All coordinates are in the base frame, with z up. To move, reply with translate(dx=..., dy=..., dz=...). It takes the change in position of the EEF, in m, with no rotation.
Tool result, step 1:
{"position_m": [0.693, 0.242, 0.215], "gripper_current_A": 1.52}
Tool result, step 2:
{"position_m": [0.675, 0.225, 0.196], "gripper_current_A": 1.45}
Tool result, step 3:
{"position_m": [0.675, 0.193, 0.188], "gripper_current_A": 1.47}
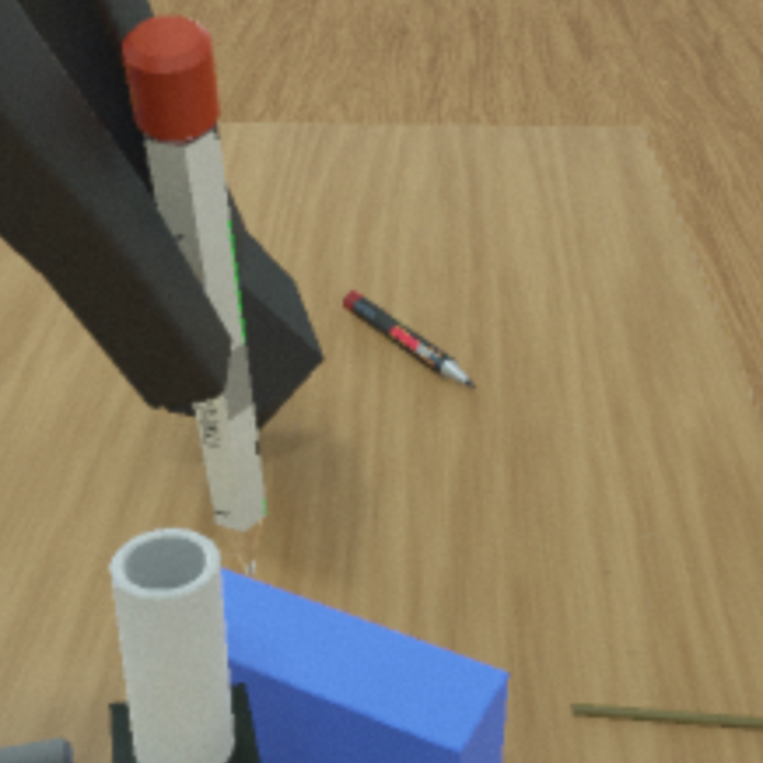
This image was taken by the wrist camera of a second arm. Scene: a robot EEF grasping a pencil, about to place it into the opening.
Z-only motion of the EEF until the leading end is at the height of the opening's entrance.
translate(dx=0.000, dy=0.000, dz=-0.003)
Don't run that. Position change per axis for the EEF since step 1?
[-0.018, -0.049, -0.027]
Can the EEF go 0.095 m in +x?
translate(dx=0.095, dy=0.000, dz=0.000)
